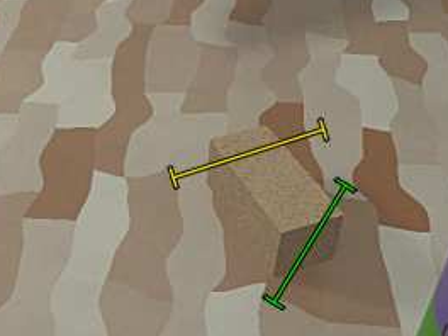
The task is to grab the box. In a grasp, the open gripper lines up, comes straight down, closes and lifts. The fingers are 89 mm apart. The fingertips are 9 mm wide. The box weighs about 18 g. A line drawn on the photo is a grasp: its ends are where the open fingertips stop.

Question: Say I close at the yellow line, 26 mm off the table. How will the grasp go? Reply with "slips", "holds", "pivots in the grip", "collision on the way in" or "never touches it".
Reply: holds
